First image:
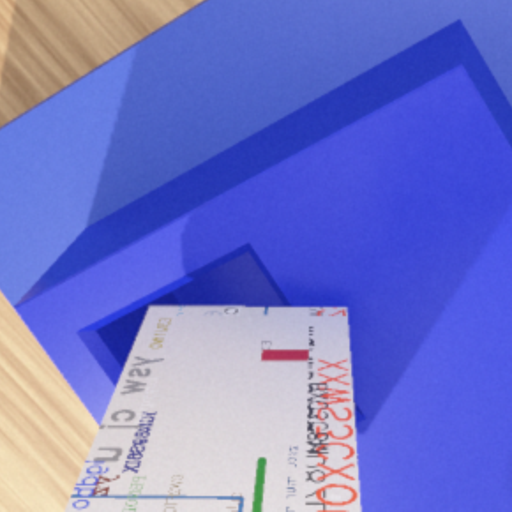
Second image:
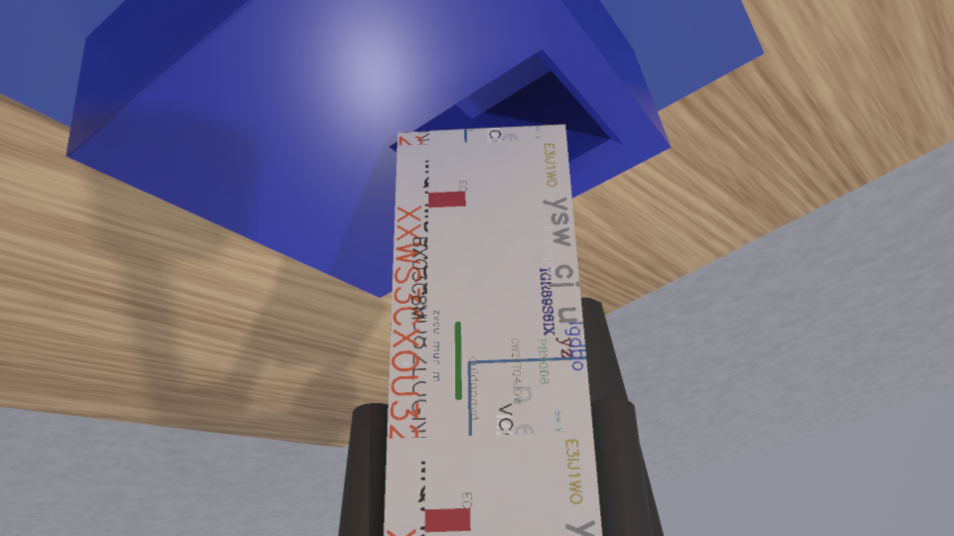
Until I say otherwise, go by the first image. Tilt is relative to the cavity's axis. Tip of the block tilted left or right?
Left

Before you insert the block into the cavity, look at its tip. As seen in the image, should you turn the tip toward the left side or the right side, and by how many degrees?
The right side, 6 degrees

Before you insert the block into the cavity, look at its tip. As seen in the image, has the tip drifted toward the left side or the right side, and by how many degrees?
The left side, 6 degrees

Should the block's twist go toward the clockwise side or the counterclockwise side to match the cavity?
counterclockwise

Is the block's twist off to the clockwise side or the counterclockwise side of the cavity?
clockwise

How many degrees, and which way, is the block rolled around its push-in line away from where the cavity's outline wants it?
32° clockwise.

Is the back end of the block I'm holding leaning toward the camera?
Yes.

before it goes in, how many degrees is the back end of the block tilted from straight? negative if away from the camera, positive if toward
+7°

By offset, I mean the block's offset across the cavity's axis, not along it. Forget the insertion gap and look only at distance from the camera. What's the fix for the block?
Move it away from the camera.

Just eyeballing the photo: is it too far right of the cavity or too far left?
It's too far right.

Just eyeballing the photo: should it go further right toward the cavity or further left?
It should go further left.
